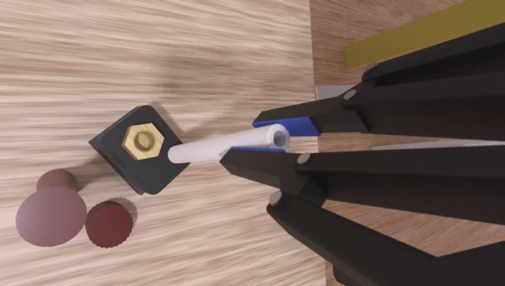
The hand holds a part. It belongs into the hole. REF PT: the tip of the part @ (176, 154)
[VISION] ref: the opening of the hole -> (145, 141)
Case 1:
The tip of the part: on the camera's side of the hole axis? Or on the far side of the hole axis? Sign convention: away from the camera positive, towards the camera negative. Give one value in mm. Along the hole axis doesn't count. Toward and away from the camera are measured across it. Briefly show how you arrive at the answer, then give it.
Leading end at (176, 154), hole at (145, 141)
Gap along the axis ≈ 3.9 mm
Pushed straight in, it lands at (174, 154)
Its miss has a component of 28.7 px away from the camera
Scale that way ≈ 1.35 px/mm
Offset = 28.7 / 1.35 = 21.3 mm
=> 21.3

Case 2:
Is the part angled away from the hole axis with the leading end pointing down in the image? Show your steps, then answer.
Leading end at (176, 154)
50 mm back along its center line: (206, 149)
If it were straight, that would be at (202, 154)
The difference has a component of 4.2 px up in the image
At about 1.61 px/mm, that's 4.2 / 1.61 = 2.6 mm
Its back end leans asin(2.6 / 50) = 3° that way, so its leading end points down in the image
=> yes

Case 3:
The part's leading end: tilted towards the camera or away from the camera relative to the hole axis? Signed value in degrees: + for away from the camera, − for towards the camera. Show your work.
Leading end at (176, 154)
50 mm back along its center line: (206, 149)
If it were straight, that would be at (202, 154)
The difference has a component of 4.4 px away from the camera
At about 1.5 px/mm, that's 4.4 / 1.5 = 2.9 mm
Its back end leans asin(2.9 / 50) = 3° that way, so its leading end points towards the camera
=> -3
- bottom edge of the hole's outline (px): (145, 151)
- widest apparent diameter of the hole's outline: 20 px
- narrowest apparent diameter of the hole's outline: 19 px
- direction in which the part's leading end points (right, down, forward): [-0.59, 0.10, 0.80]
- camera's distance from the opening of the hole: 23.0 cm
